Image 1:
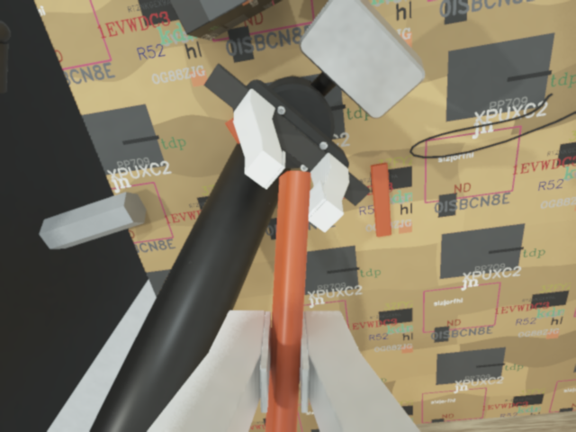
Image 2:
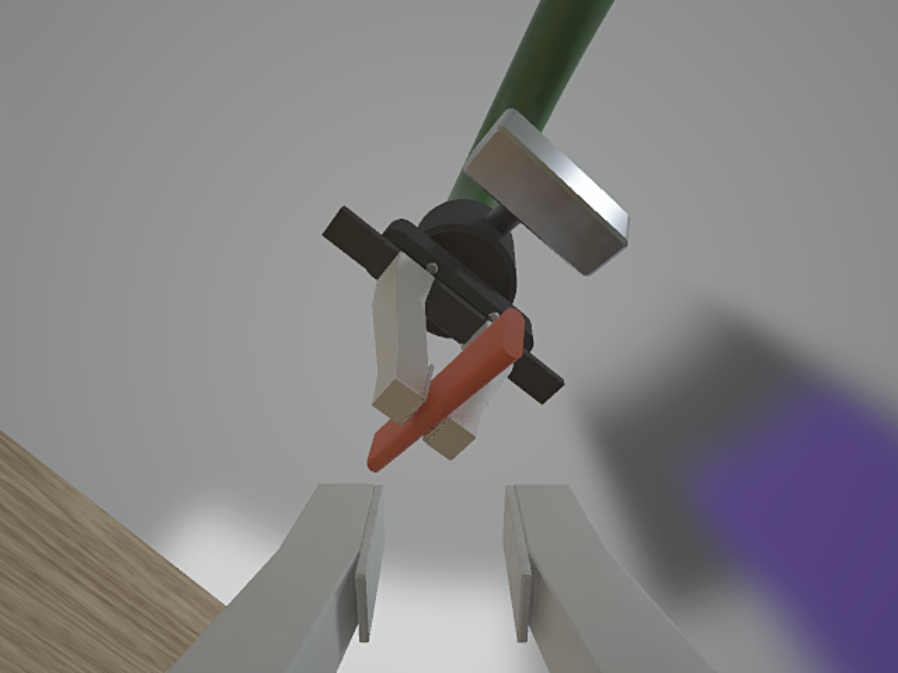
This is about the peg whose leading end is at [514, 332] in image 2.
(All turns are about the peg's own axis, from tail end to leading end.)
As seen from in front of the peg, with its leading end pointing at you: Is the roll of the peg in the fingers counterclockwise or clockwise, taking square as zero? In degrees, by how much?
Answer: Counterclockwise, 10°
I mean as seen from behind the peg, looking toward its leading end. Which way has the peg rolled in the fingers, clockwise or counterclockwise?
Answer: Clockwise
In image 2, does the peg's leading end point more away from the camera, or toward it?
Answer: Toward
